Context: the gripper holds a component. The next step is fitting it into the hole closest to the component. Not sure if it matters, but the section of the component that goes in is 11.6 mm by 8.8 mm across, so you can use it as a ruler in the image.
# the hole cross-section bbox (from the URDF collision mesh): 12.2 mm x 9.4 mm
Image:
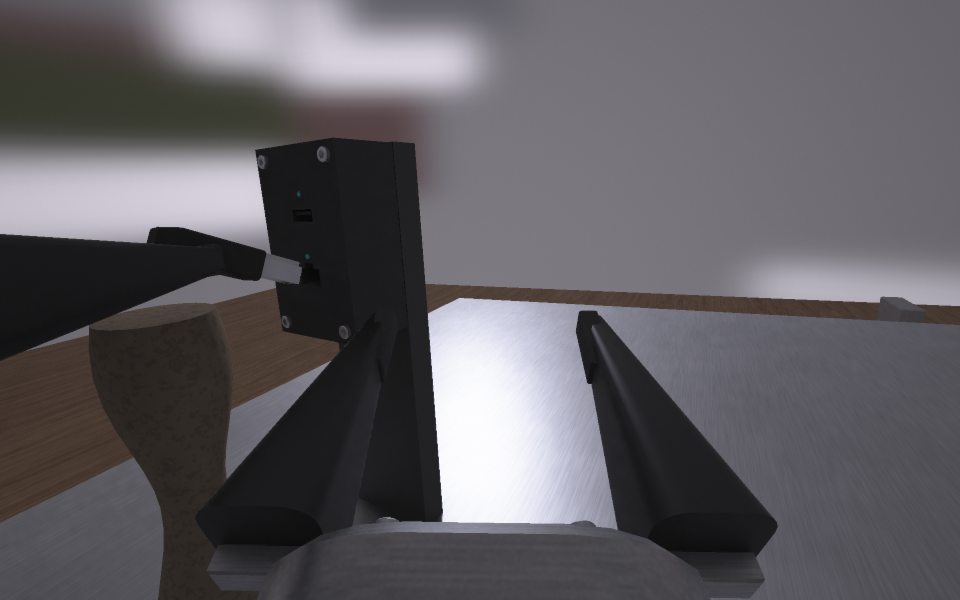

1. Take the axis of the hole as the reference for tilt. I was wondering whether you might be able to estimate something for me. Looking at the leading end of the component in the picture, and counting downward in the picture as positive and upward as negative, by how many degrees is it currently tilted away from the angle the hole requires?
+25°
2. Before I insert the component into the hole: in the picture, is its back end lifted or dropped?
Lifted
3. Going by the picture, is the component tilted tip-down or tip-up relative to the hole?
tip-down
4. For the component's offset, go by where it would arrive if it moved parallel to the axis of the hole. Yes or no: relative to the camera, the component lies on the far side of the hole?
No
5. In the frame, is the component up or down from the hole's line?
It's up from the line in the frame.
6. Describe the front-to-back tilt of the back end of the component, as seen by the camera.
Leaning away from the camera
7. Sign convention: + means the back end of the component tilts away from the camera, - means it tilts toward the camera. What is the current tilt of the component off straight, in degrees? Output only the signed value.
+7
